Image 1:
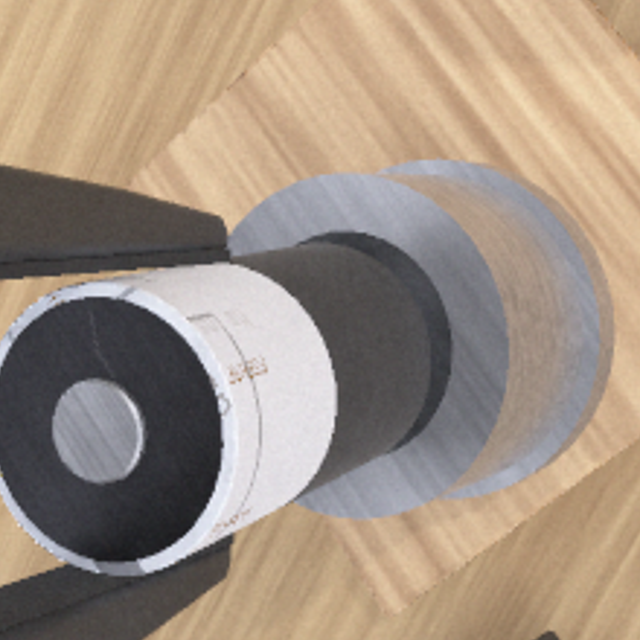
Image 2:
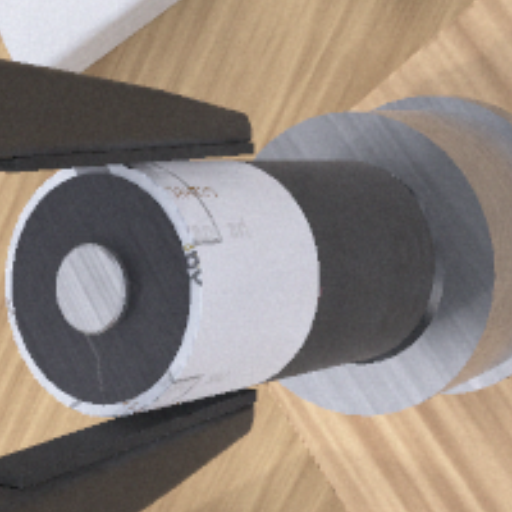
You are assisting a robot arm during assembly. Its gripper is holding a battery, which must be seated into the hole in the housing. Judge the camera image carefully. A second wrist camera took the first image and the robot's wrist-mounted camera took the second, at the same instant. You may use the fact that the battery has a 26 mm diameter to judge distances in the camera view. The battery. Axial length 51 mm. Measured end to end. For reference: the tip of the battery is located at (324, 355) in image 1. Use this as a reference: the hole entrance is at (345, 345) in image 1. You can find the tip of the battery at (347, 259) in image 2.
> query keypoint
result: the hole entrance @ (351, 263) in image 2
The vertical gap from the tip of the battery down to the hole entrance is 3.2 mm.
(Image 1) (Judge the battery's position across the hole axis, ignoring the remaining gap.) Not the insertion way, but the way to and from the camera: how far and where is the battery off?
1 mm too far from the camera

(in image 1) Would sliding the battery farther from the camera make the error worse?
Yes
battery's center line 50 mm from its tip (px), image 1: (102, 429)

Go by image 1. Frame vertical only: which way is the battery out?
Toward the bottom

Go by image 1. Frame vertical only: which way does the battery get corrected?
Toward the top

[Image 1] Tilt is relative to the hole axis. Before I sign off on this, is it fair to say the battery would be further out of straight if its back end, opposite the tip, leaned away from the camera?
No

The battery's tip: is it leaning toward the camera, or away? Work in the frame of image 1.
away
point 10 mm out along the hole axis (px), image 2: (315, 271)
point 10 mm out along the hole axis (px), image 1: (305, 353)

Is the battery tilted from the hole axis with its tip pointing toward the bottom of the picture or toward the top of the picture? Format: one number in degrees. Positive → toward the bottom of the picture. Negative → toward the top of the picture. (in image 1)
-3

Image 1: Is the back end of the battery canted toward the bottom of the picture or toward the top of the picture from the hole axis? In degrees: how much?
down, 3 deg
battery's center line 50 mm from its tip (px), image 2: (96, 288)
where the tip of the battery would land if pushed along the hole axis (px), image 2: (357, 256)
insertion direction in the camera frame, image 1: [0.49, -0.01, 0.87]
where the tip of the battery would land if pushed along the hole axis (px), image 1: (337, 353)
